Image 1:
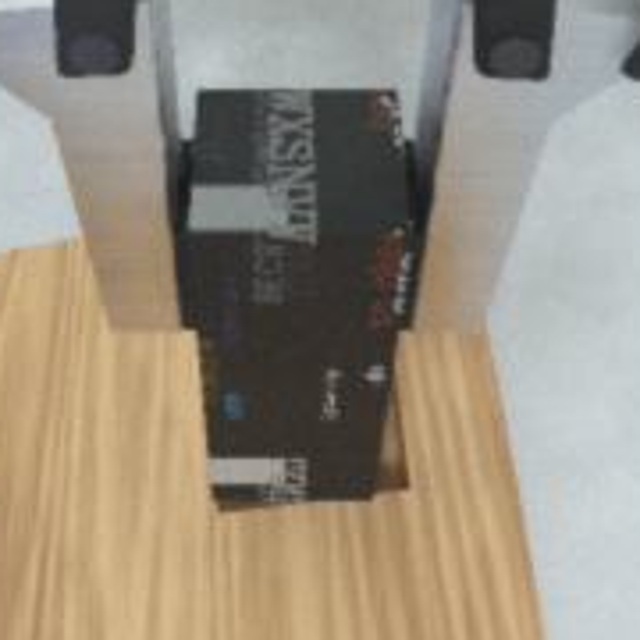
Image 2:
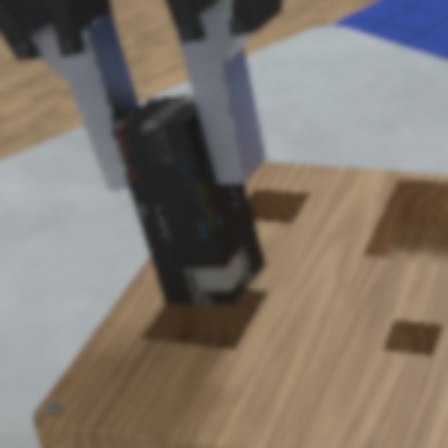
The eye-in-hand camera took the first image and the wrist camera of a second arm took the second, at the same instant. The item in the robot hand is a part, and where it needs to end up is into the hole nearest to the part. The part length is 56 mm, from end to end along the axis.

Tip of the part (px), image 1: [292, 433]
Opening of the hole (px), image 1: [307, 424]
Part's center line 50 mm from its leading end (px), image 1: [298, 195]
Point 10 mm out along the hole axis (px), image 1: [298, 384]
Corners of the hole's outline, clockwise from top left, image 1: [215, 366], [391, 342], [410, 489], [216, 514]
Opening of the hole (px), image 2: [206, 314]
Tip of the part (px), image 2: [216, 285]
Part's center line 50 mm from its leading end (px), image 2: [172, 130]
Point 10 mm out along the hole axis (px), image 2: [201, 286]
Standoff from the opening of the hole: 0.63 cm
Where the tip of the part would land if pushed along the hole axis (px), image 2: [219, 302]
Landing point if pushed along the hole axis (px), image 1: [298, 457]
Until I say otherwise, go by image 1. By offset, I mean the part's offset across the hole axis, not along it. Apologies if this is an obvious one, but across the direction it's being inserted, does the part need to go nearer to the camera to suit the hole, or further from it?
further
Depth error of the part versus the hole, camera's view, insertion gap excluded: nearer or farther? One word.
nearer
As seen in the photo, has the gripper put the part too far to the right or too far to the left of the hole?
It has put it too far to the left.
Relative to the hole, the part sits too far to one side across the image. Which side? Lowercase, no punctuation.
left
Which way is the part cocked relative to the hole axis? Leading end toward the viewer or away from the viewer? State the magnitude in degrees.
Away, 6°
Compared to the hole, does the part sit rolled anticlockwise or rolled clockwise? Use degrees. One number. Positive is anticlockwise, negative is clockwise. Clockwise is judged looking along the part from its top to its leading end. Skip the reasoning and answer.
-3
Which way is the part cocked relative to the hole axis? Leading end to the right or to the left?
Left
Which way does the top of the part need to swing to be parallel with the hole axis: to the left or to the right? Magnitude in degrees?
Left, 9°
